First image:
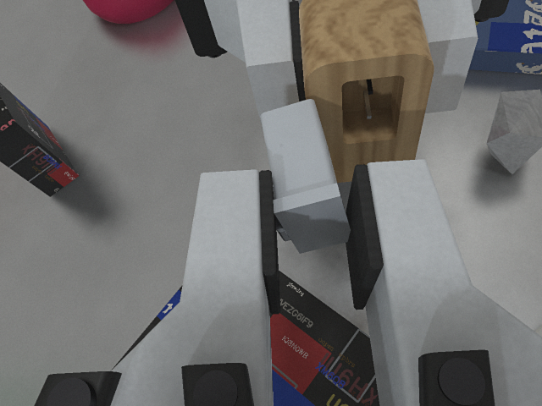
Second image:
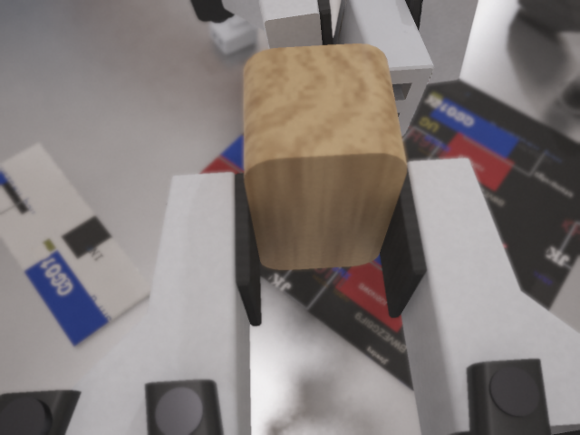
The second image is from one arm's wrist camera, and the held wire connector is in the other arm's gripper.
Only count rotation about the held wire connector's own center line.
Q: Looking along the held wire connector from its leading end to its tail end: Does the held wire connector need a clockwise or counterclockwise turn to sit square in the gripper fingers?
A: Counterclockwise
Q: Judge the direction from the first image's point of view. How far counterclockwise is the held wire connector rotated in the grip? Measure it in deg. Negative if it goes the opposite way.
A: 12
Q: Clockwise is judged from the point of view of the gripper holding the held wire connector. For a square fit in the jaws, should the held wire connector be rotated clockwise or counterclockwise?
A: Clockwise
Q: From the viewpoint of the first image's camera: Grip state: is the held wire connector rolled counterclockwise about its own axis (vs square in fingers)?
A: Yes
